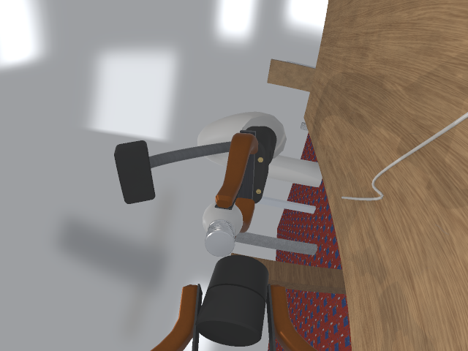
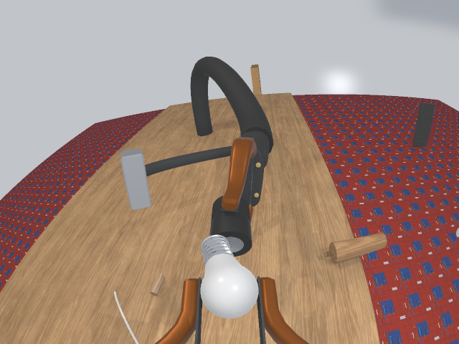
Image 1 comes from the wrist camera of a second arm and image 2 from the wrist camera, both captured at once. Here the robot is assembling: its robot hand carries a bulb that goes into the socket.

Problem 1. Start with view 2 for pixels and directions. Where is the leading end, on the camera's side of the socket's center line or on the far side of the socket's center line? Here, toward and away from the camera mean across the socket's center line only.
Camera's side
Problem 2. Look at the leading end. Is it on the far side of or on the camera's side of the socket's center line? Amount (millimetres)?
13 mm to the camera's side
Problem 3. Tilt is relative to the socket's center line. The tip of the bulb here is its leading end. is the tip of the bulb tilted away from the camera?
yes
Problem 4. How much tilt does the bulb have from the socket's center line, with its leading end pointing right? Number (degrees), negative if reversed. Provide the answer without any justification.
-15
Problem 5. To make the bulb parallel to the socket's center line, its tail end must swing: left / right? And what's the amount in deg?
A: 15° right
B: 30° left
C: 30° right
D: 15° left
D
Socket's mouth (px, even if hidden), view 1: (241, 273)
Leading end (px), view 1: (219, 244)
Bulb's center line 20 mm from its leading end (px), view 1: (221, 229)
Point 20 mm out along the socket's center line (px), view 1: (247, 248)
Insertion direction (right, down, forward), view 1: [-0.19, 0.44, -0.88]
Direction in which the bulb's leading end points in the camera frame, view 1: [0.00, 0.19, -0.98]
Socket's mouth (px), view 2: (230, 245)
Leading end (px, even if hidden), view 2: (214, 244)
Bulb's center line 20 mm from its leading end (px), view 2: (222, 269)
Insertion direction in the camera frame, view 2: [0.01, -0.57, 0.82]
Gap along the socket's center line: 10 mm
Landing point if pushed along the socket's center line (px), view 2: (215, 231)
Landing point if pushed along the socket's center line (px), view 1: (214, 258)
